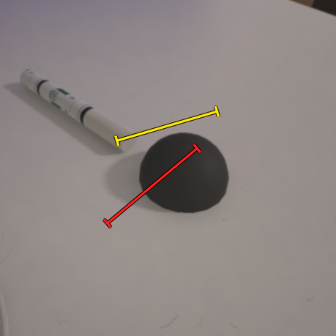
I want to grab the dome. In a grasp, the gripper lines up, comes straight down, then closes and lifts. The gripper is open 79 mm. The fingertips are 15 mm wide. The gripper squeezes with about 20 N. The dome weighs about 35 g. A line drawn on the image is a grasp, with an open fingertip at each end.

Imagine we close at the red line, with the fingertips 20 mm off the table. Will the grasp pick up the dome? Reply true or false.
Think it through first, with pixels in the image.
Open fingertips: (107, 223) and (197, 148)
Way in: a finger hits the dome at (199, 138).
Answer: false
